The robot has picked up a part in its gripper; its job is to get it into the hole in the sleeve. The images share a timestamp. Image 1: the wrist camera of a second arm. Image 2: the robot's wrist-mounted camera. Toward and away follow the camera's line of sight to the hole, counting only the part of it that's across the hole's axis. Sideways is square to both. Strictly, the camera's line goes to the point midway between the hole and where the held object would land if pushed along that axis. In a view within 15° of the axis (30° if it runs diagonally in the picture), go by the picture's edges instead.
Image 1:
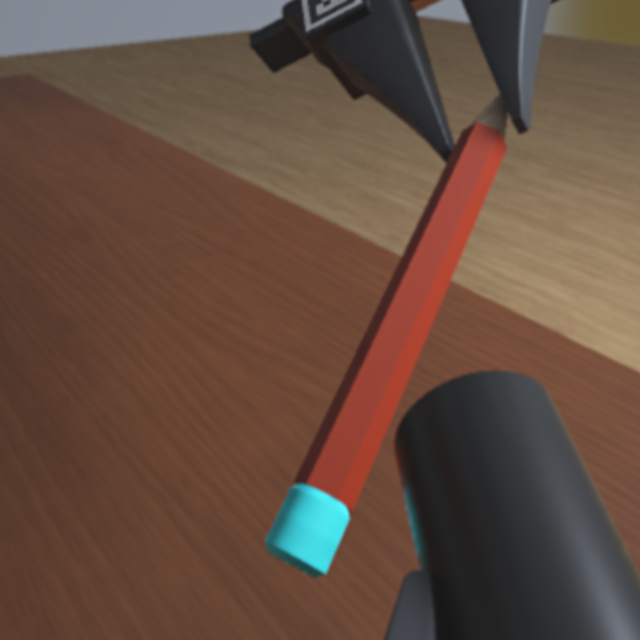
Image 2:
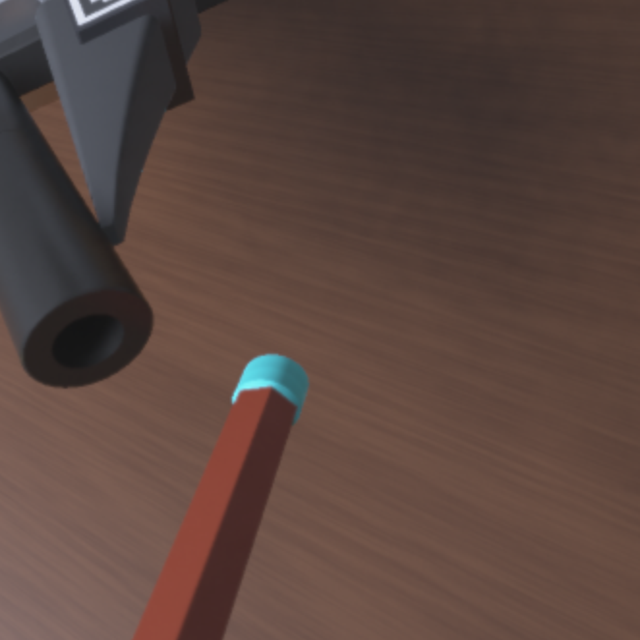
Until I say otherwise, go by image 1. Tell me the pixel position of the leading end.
(291, 565)
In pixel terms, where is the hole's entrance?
(475, 430)
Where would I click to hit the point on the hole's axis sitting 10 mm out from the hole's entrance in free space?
(454, 371)
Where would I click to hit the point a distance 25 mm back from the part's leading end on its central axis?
(367, 398)
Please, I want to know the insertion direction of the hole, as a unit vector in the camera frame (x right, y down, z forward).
[0.17, 0.46, -0.87]
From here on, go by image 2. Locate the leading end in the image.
(276, 377)
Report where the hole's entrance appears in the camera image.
(87, 342)
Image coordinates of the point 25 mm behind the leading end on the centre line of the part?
(241, 472)
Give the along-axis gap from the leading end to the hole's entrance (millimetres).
2.7 mm
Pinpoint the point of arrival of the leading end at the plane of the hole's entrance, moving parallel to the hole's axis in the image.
(268, 365)
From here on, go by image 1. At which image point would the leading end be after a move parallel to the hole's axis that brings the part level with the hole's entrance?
(292, 584)
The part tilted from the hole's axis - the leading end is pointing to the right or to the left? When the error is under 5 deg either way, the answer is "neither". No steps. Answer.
left
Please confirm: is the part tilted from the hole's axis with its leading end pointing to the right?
no
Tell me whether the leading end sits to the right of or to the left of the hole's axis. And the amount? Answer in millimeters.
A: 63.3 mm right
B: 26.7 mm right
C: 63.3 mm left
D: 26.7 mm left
D
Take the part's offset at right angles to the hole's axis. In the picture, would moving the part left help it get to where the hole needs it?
No
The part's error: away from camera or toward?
Away from the camera.
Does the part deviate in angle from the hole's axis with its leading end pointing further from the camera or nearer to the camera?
further
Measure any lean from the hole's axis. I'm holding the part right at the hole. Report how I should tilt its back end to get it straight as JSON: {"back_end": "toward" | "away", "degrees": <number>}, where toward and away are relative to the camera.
{"back_end": "away", "degrees": 26}
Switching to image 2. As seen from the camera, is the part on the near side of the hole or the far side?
far
